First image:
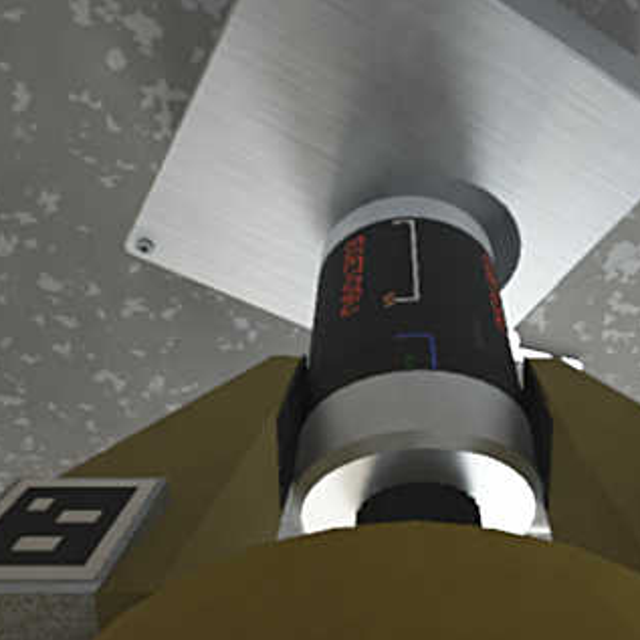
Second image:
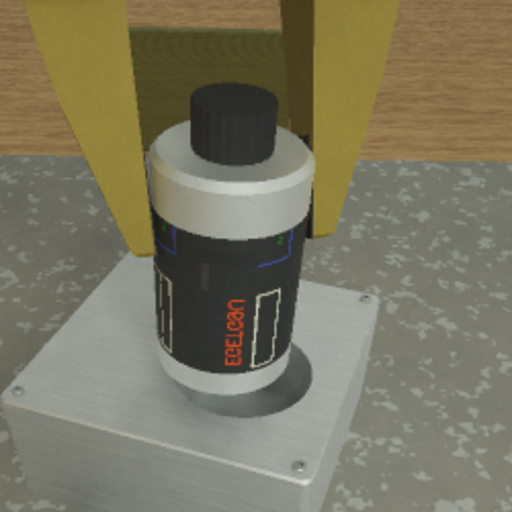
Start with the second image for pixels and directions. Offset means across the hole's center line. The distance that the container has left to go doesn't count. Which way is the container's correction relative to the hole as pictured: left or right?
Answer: Right

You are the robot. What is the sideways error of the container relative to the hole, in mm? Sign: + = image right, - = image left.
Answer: -6.8 mm

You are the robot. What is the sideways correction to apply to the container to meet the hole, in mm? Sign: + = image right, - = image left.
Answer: +6.8 mm

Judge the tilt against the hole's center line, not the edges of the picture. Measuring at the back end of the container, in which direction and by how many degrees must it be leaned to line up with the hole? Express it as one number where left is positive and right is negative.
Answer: +2°

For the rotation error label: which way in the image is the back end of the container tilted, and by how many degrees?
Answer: Right, 2°

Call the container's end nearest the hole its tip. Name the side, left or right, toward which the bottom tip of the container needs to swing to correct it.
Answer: right
